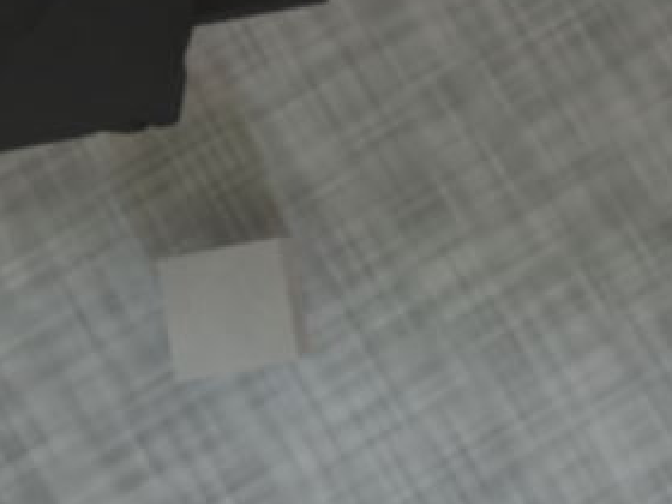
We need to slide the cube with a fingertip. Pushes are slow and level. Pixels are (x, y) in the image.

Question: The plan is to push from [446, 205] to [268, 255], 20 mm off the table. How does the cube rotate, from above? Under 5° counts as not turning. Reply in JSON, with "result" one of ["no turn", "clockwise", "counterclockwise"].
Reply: {"result": "counterclockwise"}
